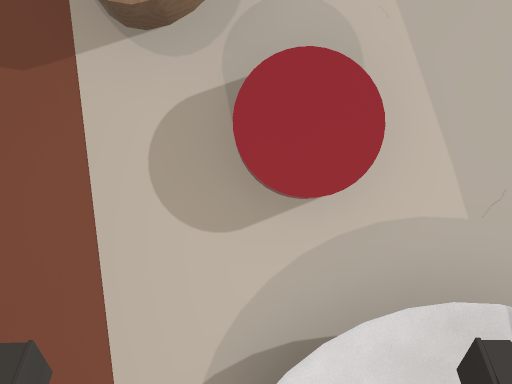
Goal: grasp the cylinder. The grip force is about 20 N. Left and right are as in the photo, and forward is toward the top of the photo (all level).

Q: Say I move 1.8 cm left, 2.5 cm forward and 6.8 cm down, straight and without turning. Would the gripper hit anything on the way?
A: No
